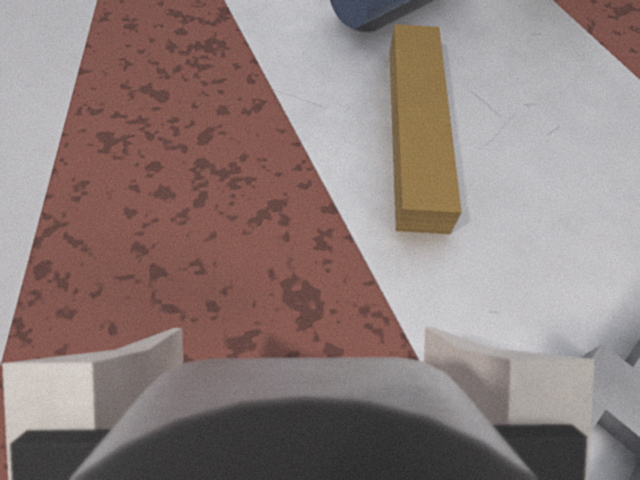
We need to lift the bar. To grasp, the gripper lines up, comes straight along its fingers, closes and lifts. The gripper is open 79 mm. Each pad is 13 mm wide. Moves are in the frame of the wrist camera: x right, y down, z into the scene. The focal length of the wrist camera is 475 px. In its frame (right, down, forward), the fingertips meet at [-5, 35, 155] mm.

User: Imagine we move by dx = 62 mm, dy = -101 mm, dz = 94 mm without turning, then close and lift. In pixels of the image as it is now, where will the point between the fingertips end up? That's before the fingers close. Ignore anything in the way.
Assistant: [429, 114]

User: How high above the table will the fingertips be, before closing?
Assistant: 22 mm

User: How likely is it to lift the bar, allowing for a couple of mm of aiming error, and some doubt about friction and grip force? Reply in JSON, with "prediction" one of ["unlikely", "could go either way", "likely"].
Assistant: {"prediction": "could go either way"}
